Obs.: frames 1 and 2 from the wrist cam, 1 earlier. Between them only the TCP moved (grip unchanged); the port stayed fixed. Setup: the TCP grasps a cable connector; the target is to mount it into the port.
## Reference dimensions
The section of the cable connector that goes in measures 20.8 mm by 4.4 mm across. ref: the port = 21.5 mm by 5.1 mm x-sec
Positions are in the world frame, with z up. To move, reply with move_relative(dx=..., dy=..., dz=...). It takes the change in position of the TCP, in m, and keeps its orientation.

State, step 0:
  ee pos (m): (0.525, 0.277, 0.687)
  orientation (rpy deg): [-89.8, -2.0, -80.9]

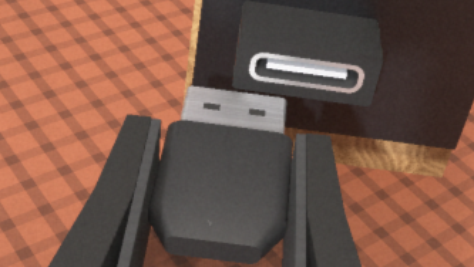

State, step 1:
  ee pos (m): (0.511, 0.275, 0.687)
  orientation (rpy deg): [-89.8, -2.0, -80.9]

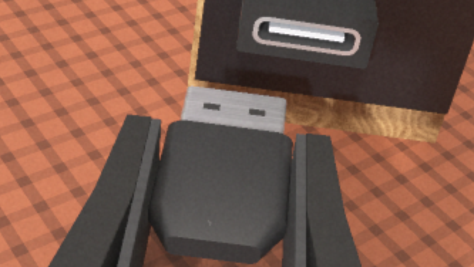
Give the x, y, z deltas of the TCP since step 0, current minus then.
(-0.014, -0.002, 0.000)
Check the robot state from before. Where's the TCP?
(0.511, 0.275, 0.687)
